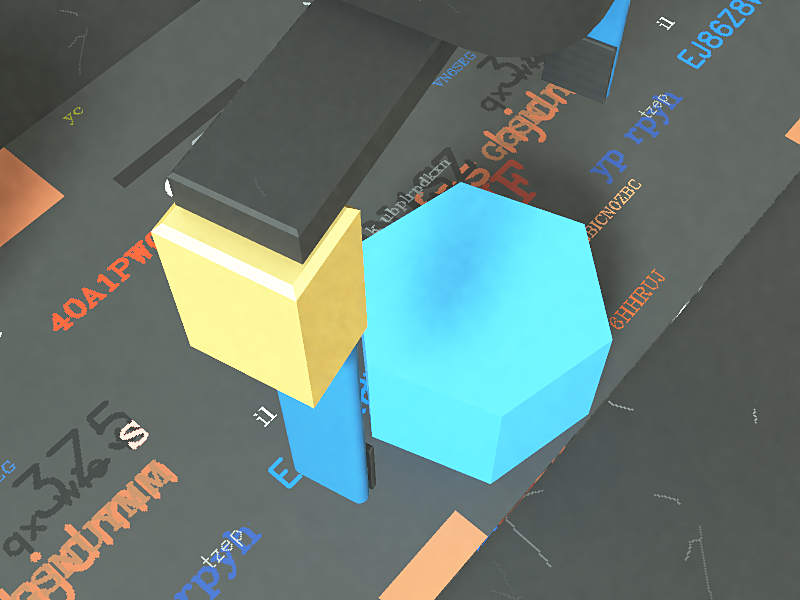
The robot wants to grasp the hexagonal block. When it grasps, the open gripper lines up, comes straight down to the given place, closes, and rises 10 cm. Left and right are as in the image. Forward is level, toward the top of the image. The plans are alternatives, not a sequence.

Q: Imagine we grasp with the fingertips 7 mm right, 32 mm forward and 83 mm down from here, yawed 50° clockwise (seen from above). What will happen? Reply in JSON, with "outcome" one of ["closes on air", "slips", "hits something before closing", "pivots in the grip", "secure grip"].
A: {"outcome": "secure grip"}

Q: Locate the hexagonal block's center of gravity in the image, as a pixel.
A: (475, 332)

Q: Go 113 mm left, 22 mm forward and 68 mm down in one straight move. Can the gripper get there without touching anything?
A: Yes

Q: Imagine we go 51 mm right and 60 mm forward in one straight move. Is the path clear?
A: Yes.
